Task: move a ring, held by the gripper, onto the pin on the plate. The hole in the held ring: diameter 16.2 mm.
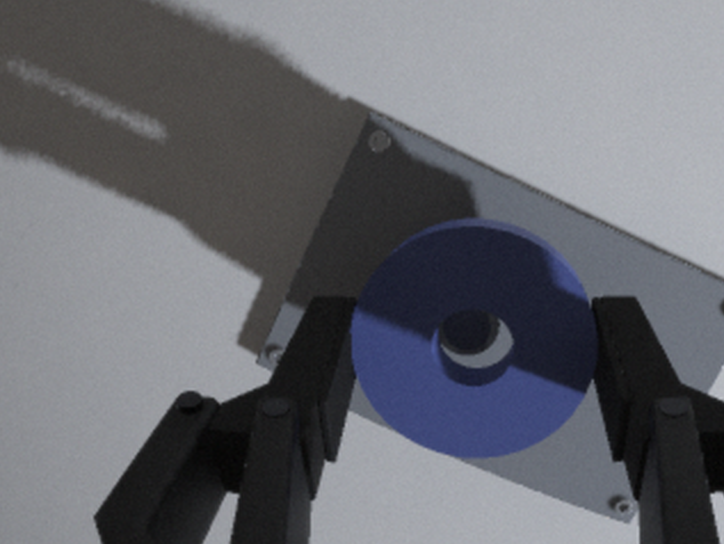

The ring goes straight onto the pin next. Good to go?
Not yet. Tilt the ring's rear end 4° right, pivoting on its leading end. Move the ring 2 mm left. Then push it straight on.
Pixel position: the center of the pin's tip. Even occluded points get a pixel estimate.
[467, 327]
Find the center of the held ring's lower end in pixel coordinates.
[476, 332]
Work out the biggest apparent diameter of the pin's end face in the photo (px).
47
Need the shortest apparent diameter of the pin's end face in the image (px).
45
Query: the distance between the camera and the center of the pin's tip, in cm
15.6 cm
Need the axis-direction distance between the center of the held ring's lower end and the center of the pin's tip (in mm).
3
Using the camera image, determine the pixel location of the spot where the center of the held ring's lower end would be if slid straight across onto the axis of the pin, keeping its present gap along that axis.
[466, 332]
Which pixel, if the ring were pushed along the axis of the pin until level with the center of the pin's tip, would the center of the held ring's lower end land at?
[476, 327]
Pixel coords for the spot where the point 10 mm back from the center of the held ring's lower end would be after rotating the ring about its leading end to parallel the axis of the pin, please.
[476, 346]
